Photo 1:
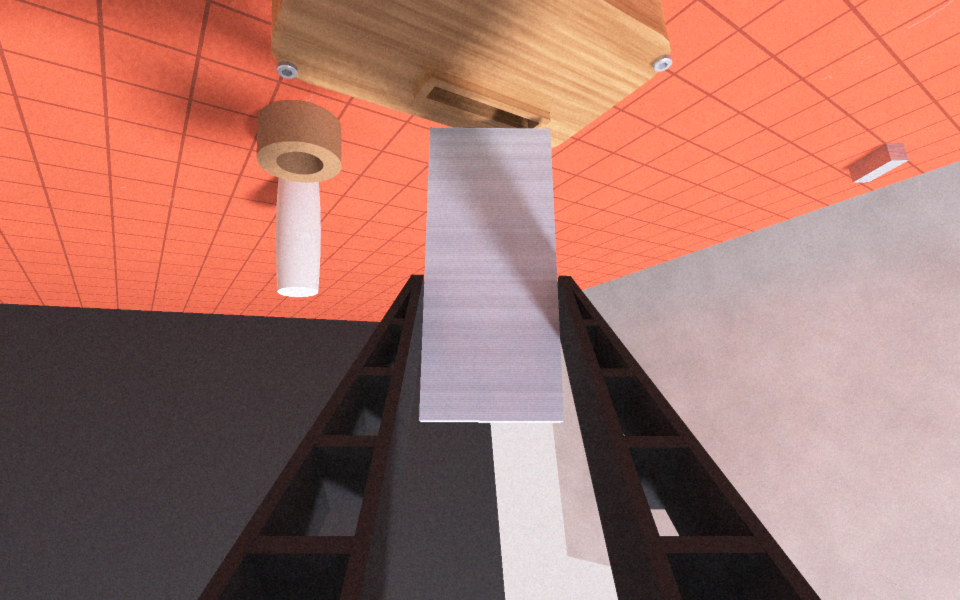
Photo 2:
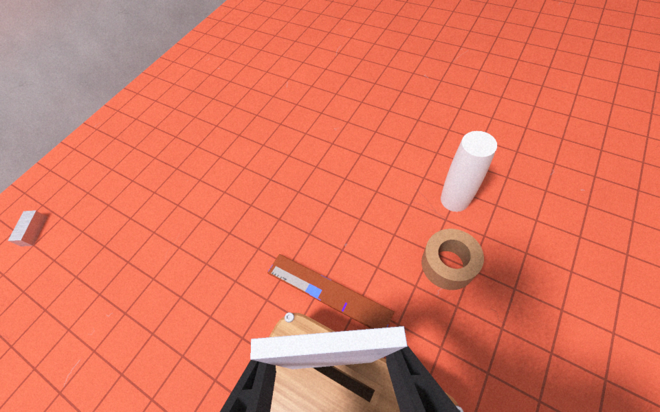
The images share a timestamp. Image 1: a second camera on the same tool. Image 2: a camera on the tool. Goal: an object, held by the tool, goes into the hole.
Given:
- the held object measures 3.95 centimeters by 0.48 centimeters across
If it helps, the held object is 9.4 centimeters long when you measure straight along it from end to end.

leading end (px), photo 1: (490, 132)
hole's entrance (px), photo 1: (486, 111)
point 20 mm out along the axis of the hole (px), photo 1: (491, 167)
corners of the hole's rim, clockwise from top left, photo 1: (434, 86), (539, 123), (528, 132), (425, 97)
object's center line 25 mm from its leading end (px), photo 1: (490, 199)
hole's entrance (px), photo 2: (335, 374)
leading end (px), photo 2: (331, 360)
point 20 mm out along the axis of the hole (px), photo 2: (331, 371)
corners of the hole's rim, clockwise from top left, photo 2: (304, 348), (374, 390), (369, 402), (298, 359)
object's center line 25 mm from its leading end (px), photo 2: (331, 357)
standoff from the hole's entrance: 3.8 mm
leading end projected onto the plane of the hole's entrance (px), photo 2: (332, 361)
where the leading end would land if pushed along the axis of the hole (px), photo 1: (489, 122)
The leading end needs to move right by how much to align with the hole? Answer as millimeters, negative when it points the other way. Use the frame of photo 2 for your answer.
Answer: +1.7
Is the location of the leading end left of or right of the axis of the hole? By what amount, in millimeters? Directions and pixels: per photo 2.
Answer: 1.7 mm left
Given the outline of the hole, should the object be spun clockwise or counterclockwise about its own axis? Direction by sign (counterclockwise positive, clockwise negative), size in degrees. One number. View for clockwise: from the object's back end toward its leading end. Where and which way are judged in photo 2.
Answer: -32.6
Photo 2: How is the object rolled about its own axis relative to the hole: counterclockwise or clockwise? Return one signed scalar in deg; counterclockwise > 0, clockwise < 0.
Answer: +32.6
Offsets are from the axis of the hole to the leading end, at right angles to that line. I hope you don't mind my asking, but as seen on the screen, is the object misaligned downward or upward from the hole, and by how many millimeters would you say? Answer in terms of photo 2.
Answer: Upward, 5.9 mm
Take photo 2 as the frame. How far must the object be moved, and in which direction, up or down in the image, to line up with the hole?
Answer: 5.9 mm down
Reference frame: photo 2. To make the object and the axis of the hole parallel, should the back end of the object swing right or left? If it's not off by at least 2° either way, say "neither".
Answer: left
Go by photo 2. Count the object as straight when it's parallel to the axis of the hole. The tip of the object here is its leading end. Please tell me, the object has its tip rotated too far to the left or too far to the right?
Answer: Too far to the left.
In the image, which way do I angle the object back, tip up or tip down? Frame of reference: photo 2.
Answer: Tip down
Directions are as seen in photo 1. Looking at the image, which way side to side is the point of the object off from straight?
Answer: Right
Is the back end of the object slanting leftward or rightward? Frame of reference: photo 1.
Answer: It slants leftward.
